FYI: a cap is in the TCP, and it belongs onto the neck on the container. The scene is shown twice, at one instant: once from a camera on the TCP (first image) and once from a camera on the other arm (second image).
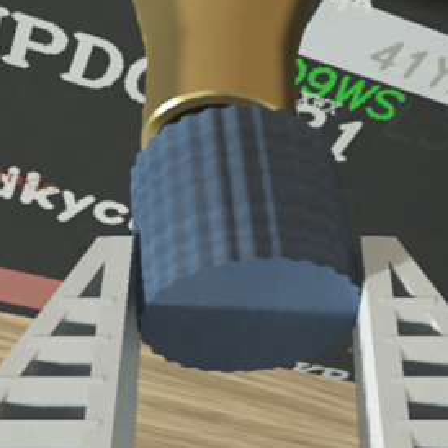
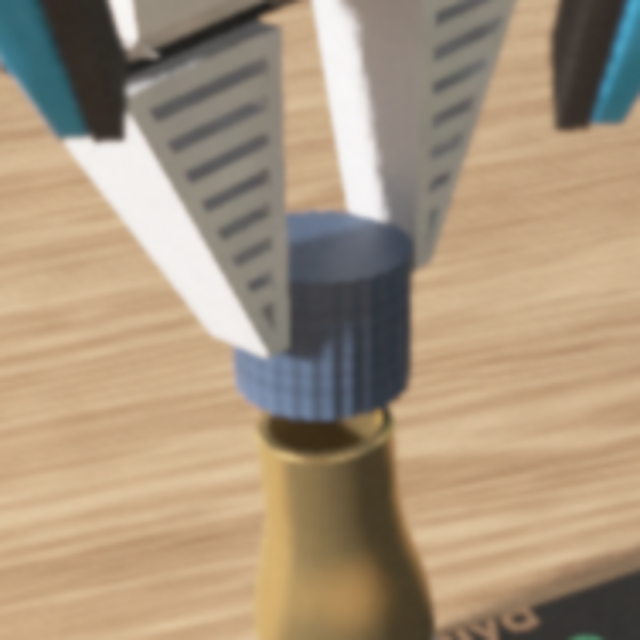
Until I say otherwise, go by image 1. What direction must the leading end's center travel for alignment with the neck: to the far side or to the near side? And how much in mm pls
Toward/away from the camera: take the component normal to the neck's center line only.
Far side, 1.8 mm

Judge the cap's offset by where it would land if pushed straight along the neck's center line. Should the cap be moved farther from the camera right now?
Yes

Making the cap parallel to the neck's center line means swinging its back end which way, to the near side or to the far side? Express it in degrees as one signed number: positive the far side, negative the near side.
-0.2

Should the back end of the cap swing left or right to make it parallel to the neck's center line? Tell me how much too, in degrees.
Left, 5.9 deg

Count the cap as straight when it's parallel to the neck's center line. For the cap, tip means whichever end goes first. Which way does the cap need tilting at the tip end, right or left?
Right

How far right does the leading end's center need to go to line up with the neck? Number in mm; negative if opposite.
-2.3
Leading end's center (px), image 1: x=234, y=178
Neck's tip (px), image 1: x=220, y=150
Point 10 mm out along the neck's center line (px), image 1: x=218, y=199
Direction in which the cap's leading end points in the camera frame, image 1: [-0.10, -0.86, 0.50]
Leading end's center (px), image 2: x=322, y=378
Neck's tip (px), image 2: x=324, y=421
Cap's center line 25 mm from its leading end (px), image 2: x=321, y=249
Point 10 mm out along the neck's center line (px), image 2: x=319, y=374
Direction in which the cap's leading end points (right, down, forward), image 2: [0.01, 0.84, 0.54]
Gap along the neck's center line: 7.3 mm
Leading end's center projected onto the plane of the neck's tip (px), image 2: x=326, y=412
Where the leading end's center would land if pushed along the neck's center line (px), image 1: x=234, y=142

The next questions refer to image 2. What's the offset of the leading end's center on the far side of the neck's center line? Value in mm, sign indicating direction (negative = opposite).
2.9
